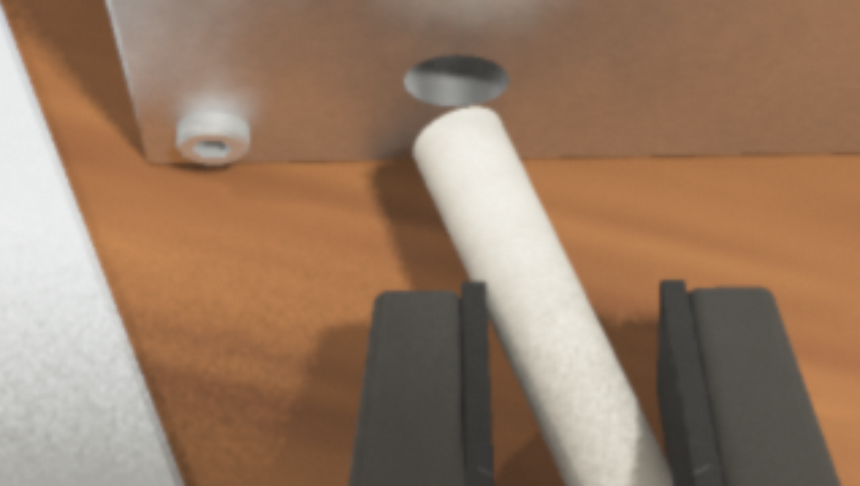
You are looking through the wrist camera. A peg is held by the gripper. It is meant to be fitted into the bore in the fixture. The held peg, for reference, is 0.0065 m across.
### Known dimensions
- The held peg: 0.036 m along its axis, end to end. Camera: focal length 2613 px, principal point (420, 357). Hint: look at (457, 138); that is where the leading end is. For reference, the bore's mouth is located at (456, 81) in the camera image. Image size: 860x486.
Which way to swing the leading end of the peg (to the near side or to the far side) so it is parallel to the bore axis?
Near side
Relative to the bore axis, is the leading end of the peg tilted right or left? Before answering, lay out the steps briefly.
Leading end at (457, 138)
20 mm back along its center line: (565, 367)
If it were straight, that would be at (460, 404)
The difference has a component of 105.4 px right
At about 15.07 px/mm, that's 105.4 / 15.07 = 7.0 mm
Its tail end leans asin(7.0 / 20) = 20° that way, so its leading end points left
So: Left
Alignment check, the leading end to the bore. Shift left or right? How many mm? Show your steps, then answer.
Leading end at (457, 138), bore at (456, 81)
Gap along the axis ≈ 5.1 mm
Pushed straight in, it lands at (456, 74)
Its miss has a component of 0.5 px left
Scale that way ≈ 14.14 px/mm
Offset = 0.5 / 14.14 = 0.0 mm
So: 0.0 mm
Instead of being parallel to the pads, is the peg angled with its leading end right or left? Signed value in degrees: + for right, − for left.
-20
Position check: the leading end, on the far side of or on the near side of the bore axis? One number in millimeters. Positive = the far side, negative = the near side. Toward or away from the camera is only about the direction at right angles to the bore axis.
-1.0
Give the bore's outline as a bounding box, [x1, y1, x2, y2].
[404, 55, 508, 106]
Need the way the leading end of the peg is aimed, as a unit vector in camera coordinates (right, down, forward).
[-0.35, -0.80, 0.49]
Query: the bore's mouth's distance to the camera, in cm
18.6 cm
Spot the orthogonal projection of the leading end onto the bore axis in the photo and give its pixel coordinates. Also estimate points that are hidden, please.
(457, 145)
